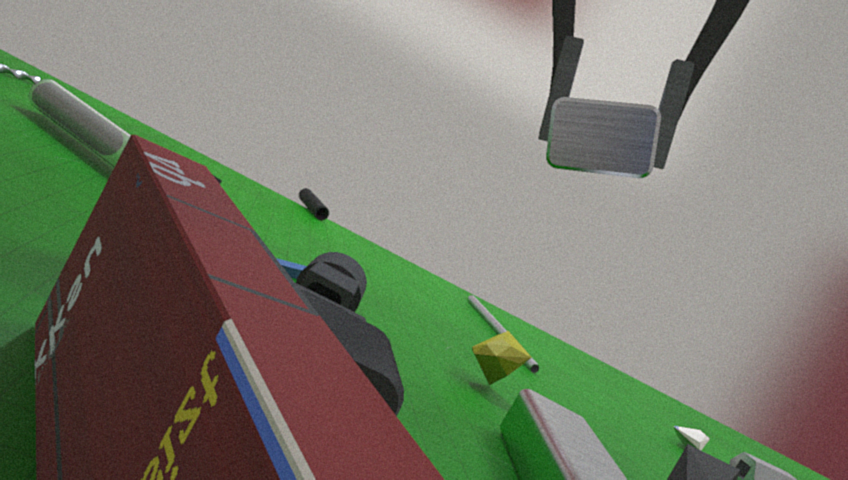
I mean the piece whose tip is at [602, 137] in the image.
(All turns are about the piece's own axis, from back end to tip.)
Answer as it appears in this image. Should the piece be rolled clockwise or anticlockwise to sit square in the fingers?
Clockwise
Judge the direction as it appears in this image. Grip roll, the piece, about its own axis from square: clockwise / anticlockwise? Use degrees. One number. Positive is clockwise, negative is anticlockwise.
-7
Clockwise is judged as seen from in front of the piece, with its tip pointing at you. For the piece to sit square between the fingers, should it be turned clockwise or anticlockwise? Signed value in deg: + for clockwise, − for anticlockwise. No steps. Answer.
7
